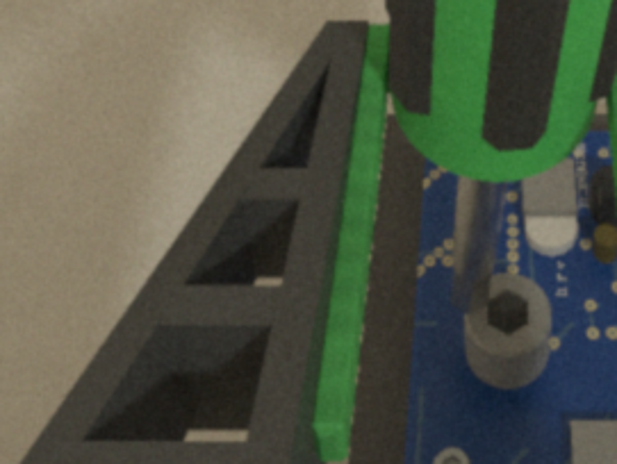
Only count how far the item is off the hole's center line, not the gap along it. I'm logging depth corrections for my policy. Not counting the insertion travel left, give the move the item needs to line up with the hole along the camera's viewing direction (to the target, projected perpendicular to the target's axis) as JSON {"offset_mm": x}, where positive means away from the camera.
{"offset_mm": -1.8}
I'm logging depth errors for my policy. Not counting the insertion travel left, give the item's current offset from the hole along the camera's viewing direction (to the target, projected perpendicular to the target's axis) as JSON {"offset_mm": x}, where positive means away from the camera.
{"offset_mm": 1.8}
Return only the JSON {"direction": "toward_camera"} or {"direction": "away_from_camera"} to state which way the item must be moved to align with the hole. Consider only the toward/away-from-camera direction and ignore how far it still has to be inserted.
{"direction": "toward_camera"}
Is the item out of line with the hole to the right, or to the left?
left
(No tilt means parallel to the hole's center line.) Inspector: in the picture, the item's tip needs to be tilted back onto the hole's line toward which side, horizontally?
Right
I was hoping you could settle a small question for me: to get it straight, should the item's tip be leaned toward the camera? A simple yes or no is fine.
Yes
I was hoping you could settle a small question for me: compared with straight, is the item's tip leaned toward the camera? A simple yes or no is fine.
No
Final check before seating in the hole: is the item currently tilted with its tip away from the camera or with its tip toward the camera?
It is tilted with its tip 10° away from the camera.
